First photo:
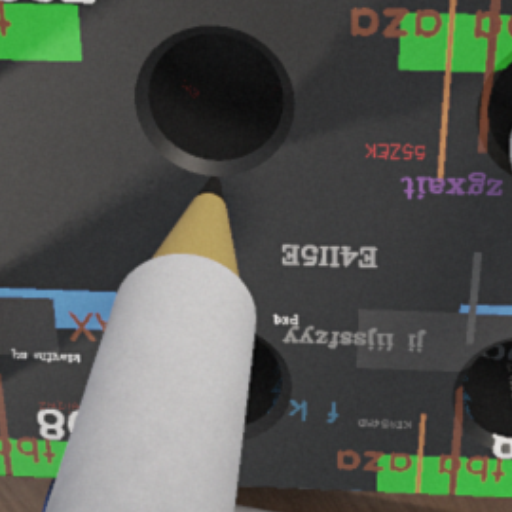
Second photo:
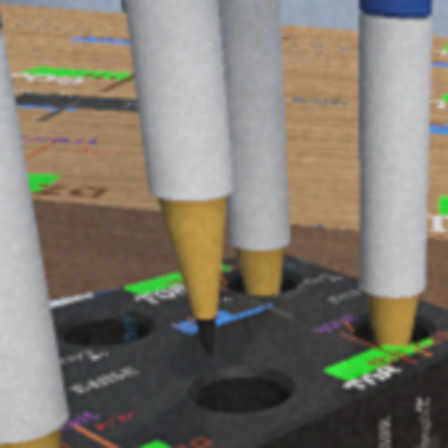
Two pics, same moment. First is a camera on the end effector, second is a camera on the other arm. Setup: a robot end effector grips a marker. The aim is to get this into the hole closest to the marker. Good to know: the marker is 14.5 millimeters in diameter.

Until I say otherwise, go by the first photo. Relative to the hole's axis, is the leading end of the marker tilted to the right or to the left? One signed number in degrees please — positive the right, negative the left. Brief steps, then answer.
Leading end at [214, 181]
50 mm back along its center line: [162, 418]
If it were straight, that would be at [149, 419]
The difference has a component of 11.8 px to the right
At about 11.28 px/mm, that's 11.8 / 11.28 = 1.0 mm
Its rear end leans asin(1.0 / 50) = 1° that way, so its leading end points to the left
Answer: -1
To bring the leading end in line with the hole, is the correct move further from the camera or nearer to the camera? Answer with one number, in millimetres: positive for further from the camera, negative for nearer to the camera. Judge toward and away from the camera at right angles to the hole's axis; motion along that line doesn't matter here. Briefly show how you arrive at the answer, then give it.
The first photo: leading end at [214, 181], hole at [214, 103]
The second photo: leading end at [209, 353], hole at [242, 389]
Let g be the gap along the axis, d the offset away from the first photo's camera, and s the offset to the right in the first photo
s ≈ 2.8 mm
In the first photo it looks 9.4 mm out along the axis: 0.38 g + 0.92 d - 0.02 s = 9.4
In the second photo it looks 7.4 mm out along the axis: 0.9 g + 0.41 d - 0.17 s = 7.4
Solving: g = 5.0 mm, d = 8.2 mm
Answer: -8.2
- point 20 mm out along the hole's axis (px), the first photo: [194, 167]
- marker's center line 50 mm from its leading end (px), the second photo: [181, 89]
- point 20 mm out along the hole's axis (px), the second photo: [235, 292]
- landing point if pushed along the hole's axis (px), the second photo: [211, 376]
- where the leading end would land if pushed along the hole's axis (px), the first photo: [218, 164]
